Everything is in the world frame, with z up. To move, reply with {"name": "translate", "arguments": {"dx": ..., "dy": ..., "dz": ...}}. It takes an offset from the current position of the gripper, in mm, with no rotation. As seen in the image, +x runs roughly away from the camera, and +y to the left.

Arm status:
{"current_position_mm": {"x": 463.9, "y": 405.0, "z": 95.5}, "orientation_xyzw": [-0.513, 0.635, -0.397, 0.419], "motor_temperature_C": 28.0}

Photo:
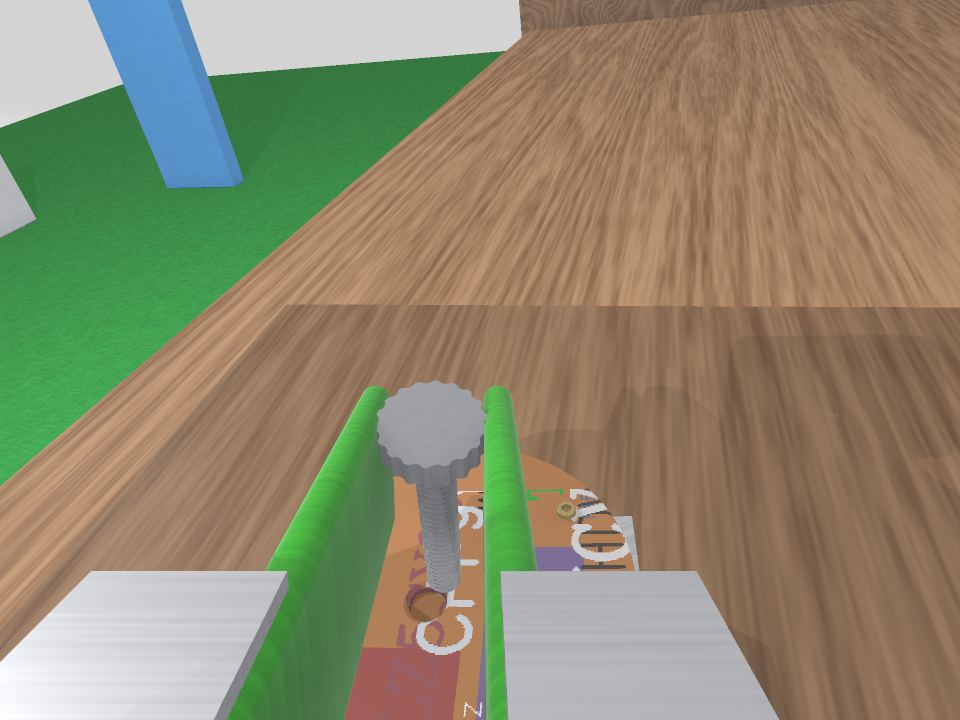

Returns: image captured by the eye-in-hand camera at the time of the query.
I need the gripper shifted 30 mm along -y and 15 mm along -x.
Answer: {"name": "translate", "arguments": {"dx": -15.0, "dy": -30.0, "dz": 0.0}}
